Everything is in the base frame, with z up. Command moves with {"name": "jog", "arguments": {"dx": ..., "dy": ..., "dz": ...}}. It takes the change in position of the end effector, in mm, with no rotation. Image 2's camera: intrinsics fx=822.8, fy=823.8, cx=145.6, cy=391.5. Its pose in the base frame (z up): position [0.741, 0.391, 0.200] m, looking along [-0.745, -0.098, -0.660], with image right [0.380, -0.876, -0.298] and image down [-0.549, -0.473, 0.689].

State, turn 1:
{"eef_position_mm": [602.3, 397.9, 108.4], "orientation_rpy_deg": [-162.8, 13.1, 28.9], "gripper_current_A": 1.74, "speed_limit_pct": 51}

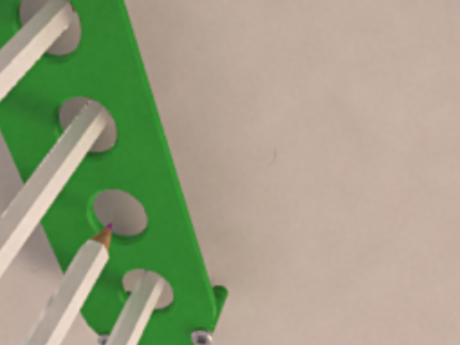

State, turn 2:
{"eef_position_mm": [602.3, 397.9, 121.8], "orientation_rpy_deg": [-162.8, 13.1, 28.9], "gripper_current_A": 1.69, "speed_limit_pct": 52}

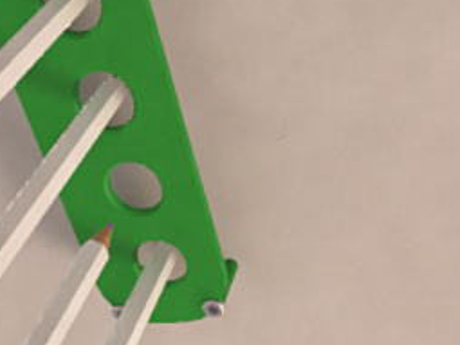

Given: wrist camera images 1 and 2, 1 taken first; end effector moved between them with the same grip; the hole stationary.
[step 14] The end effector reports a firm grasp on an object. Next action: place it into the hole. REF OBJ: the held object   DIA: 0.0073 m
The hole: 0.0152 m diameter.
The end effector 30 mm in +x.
{"name": "jog", "arguments": {"dx": 30.0, "dy": 0.0, "dz": 0.0}}
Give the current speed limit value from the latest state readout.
52%
